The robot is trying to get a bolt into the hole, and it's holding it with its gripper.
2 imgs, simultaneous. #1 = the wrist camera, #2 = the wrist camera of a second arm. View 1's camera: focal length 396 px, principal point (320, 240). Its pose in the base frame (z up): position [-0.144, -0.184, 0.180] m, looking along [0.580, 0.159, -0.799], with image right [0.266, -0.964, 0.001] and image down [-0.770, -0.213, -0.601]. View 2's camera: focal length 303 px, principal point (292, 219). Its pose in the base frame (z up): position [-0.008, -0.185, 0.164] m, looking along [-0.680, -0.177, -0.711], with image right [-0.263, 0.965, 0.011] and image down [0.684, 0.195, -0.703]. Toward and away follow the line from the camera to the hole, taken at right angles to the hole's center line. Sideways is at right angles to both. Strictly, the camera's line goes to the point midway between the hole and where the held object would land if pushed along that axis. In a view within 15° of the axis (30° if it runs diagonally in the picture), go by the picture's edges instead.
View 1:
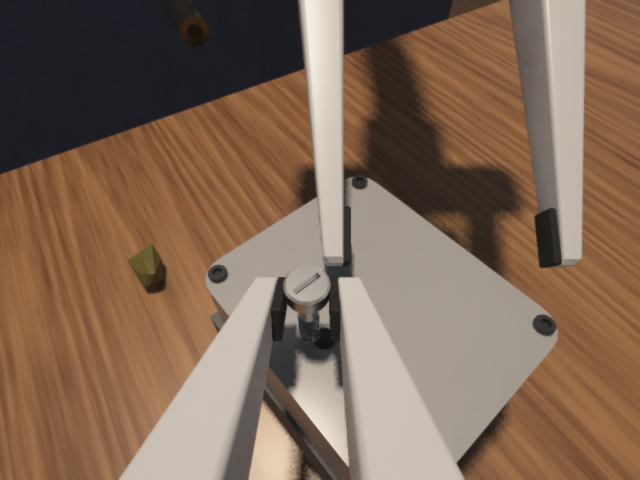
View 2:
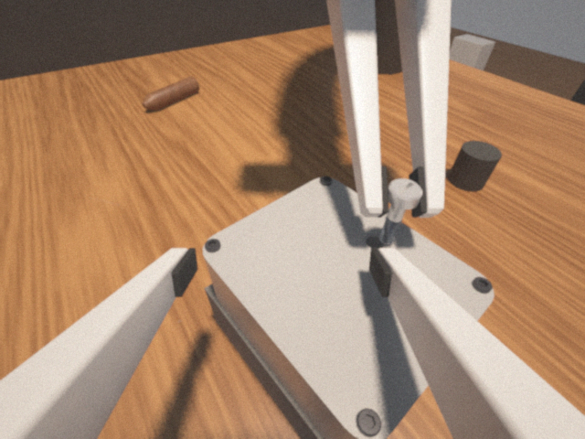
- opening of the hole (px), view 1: (324, 337)
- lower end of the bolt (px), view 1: (309, 334)
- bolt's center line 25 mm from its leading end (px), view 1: (307, 289)
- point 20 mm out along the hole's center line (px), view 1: (325, 305)
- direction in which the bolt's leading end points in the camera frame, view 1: [0.00, 0.63, 0.78]
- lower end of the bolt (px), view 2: (386, 238)
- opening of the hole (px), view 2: (374, 241)
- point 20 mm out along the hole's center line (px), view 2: (385, 205)
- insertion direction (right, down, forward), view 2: [-0.01, 0.70, 0.71]
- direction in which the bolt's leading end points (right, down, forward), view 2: [-0.01, 0.68, 0.74]
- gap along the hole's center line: 0.0015 m
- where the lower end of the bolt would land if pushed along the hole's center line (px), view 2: (385, 241)
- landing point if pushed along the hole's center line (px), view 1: (309, 336)
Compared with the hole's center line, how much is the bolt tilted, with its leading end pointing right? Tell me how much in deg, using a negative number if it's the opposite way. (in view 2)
-1
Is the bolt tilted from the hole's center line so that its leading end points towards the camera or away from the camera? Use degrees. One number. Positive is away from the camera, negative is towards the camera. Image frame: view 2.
2
